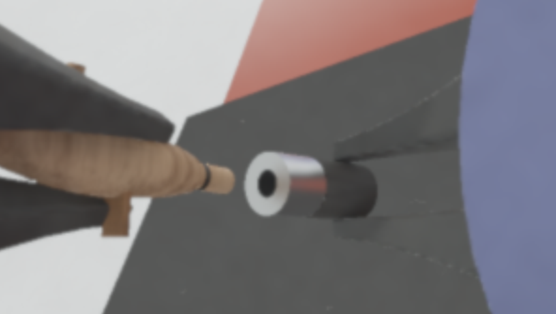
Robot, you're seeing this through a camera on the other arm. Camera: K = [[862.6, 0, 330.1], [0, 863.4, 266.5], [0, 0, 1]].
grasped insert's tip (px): [225, 181]
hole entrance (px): [267, 183]
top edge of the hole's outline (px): [268, 169]
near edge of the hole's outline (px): [277, 184]
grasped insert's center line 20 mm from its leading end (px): [129, 163]
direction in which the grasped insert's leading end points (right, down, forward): [0.64, 0.07, 0.76]
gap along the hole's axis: 5.3 mm
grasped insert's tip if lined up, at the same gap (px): [244, 181]
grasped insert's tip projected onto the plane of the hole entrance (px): [248, 183]
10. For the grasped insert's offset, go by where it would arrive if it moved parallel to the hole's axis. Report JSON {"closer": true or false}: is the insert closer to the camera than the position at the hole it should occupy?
{"closer": false}
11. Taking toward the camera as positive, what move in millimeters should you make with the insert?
4.6 mm
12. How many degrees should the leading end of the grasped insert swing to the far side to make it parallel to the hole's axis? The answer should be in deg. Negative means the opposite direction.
-1
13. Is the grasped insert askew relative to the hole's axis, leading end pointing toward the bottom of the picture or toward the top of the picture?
down
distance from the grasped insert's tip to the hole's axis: 4.6 mm
